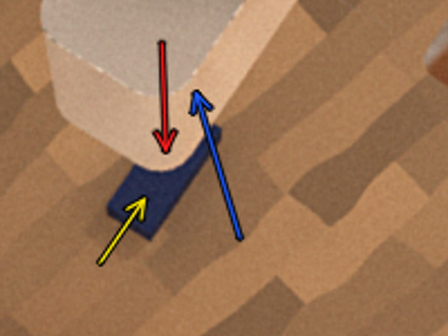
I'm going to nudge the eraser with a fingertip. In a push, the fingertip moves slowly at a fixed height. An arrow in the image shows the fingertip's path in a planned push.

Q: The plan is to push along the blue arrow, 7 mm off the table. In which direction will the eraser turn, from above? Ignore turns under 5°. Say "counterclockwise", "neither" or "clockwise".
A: counterclockwise
